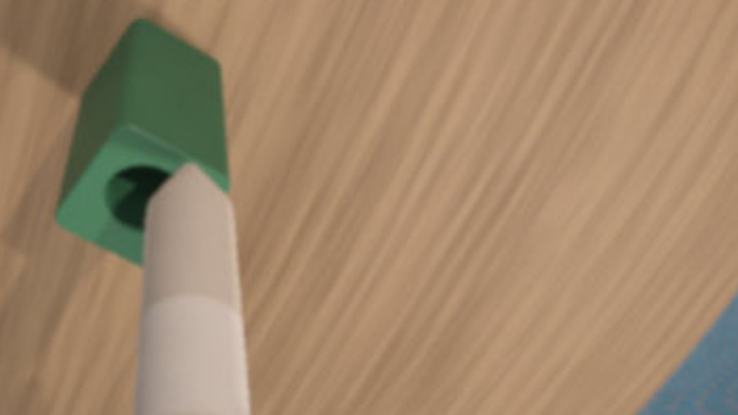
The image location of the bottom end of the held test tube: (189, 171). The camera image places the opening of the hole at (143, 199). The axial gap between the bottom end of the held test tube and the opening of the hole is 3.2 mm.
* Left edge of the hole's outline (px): (103, 197)
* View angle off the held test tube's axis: 34.7°
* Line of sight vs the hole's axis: 36.9°
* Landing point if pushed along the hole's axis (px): (189, 163)

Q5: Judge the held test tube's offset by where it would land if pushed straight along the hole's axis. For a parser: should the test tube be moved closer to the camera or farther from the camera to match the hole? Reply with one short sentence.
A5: It should be moved farther from the camera.

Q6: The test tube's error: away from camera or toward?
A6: Toward the camera.

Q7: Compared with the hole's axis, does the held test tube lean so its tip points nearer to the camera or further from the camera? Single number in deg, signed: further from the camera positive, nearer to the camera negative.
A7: 0.0
